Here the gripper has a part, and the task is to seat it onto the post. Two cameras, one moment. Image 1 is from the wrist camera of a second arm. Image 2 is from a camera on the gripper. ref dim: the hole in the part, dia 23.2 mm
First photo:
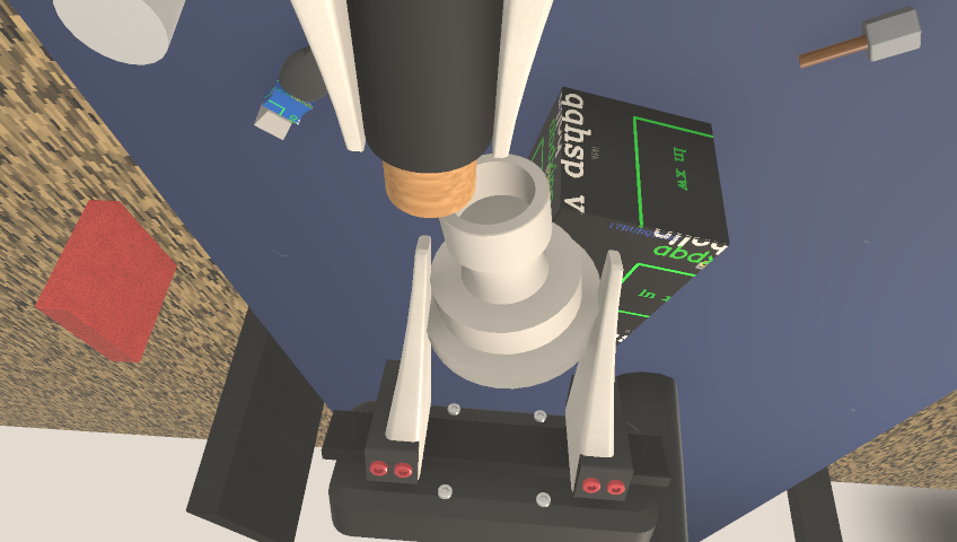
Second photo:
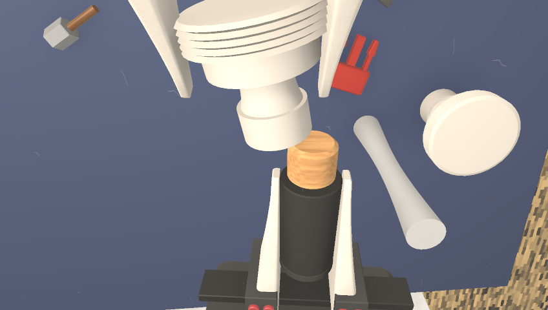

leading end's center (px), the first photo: (491, 191)
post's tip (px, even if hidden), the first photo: (430, 189)
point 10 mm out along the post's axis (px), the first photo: (431, 215)
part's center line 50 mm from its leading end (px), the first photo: (510, 300)
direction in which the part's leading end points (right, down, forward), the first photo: [-0.14, -0.62, -0.77]
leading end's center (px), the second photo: (278, 131)
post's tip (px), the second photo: (313, 141)
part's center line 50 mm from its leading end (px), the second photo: (253, 17)
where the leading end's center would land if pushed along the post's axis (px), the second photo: (278, 137)
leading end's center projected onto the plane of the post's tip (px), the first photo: (492, 184)
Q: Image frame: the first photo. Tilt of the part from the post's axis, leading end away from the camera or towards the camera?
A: away
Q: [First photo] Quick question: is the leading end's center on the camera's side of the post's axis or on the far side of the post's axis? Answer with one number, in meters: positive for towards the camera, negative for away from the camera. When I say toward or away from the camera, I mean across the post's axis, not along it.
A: -0.003
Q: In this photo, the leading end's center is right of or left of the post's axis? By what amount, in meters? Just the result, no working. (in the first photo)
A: right, 0.016 m
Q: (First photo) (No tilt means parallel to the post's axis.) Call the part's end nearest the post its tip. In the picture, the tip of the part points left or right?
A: left
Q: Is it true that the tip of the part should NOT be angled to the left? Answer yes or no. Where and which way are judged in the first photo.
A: yes
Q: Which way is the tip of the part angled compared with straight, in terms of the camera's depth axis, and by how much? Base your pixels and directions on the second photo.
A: Away from the camera, 2°
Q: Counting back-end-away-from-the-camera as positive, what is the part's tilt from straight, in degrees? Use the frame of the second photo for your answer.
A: -2 degrees
